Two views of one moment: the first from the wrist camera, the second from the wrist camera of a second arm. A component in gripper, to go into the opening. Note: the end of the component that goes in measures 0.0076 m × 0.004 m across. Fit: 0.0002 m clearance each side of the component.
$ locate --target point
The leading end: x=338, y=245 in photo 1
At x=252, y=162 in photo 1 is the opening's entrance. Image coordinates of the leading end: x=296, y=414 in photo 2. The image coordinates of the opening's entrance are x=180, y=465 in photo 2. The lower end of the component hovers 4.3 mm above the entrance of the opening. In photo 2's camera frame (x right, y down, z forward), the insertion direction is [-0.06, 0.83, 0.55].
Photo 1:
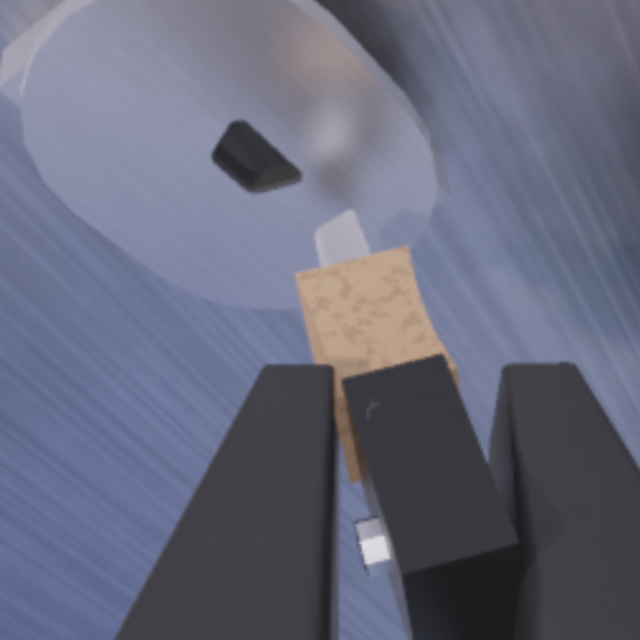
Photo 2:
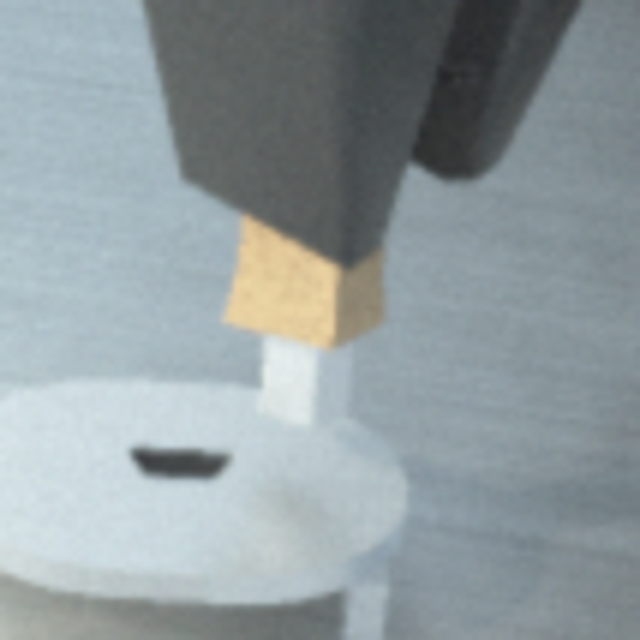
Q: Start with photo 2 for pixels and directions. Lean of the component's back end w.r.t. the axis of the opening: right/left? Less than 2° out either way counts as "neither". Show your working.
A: Leading end at x=296, y=414
10 mm back along its center line: x=308, y=300
If it were straight, that would be at x=306, y=308
The difference has a component of 0.9 px right
At about 12.37 px/mm, that's 0.9 / 12.37 = 0.1 mm
Its back end leans asin(0.1 / 10) = 1° that way, so its leading end points left
Final answer: neither
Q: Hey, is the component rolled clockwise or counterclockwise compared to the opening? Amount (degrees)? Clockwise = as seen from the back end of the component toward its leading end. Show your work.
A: Across its leading end, its midline runs from x=256, y=403 to x=336, y=425
Matched to the opening, that would run from x=251, y=411 to x=341, y=418
So it's rolled about 31° clockwise
Final answer: Clockwise, 31°
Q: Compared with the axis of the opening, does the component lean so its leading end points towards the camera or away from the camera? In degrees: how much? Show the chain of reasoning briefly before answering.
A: Leading end at x=296, y=414
10 mm back along its center line: x=308, y=300
If it were straight, that would be at x=306, y=308
The difference has a component of 10.1 px away from the camera
At about 5.81 px/mm, that's 10.1 / 5.81 = 1.7 mm
Its back end leans asin(1.7 / 10) = 10° that way, so its leading end points towards the camera
Final answer: Towards, 10°
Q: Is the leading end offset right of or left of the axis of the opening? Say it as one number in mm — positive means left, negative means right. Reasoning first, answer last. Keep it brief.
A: Leading end at x=296, y=414, opening at x=180, y=465
Gap along the axis ≈ 4.3 mm
Pushed straight in, it lands at x=291, y=459
Its miss has a component of 110.5 px right
Scale that way ≈ 12.04 px/mm
Offset = 110.5 / 12.04 = 9.2 mm
Final answer: -9.2
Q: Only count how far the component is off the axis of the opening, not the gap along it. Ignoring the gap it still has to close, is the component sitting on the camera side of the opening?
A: No
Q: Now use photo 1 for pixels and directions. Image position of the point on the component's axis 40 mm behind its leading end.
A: x=465, y=612
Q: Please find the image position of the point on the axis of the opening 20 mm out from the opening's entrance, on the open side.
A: x=257, y=333
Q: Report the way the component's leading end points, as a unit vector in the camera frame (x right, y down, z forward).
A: [-0.24, -0.70, 0.67]
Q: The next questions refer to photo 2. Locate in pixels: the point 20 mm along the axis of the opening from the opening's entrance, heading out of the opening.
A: x=196, y=249
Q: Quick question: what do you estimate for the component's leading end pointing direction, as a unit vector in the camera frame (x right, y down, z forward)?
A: [-0.08, 0.91, 0.40]
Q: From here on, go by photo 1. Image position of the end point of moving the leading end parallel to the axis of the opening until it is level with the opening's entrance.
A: x=335, y=212
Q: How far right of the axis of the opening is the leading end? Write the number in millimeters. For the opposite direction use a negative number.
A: +7.1
